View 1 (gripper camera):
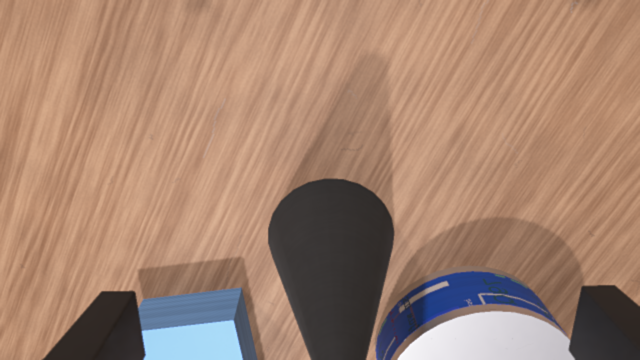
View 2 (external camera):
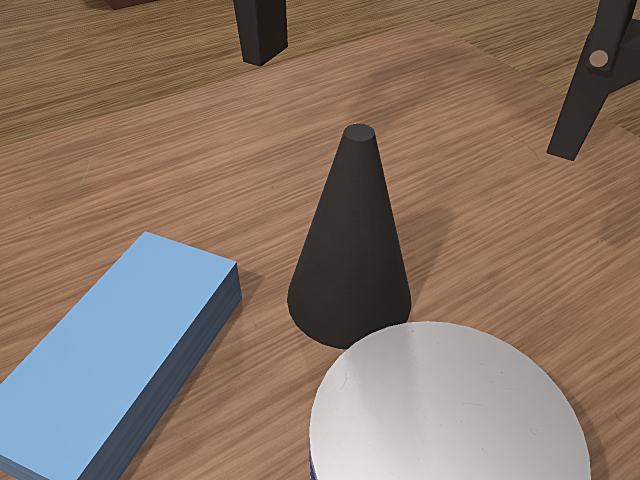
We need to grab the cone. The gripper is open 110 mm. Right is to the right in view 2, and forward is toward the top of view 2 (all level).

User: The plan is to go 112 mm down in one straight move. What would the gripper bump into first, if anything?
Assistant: The table
